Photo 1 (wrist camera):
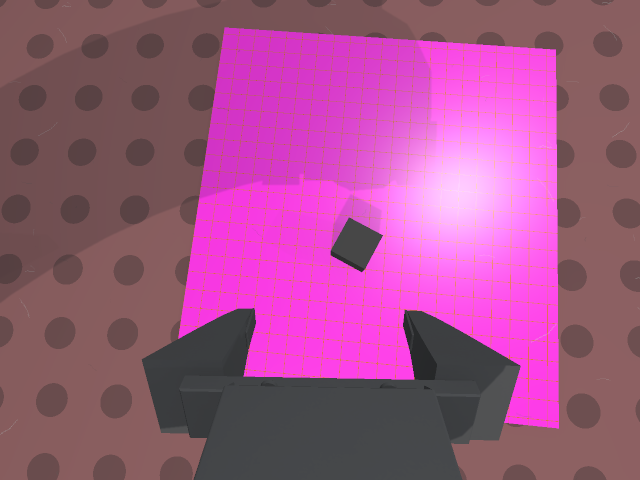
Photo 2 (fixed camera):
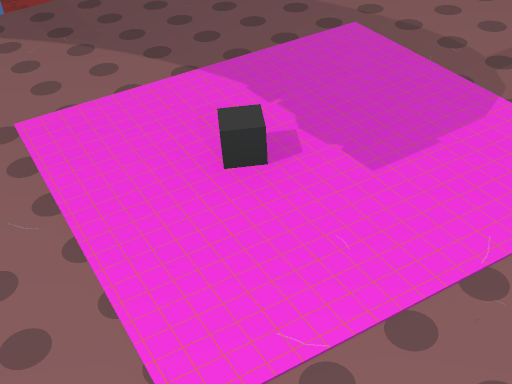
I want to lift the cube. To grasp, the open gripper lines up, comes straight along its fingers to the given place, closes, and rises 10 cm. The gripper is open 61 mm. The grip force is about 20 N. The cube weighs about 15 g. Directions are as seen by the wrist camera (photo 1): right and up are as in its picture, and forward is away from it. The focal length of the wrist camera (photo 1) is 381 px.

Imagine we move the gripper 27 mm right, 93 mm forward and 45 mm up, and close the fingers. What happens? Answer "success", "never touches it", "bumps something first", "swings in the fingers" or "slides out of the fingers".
never touches it
